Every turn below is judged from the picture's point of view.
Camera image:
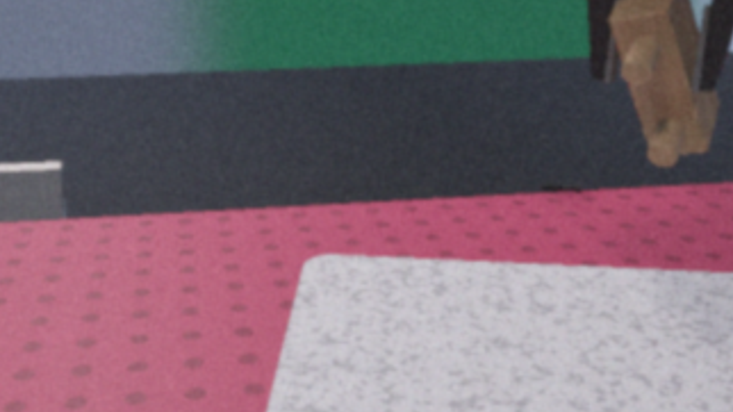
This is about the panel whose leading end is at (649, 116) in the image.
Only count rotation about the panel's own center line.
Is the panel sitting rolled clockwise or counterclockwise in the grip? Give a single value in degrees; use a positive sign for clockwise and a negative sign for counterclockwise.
-16
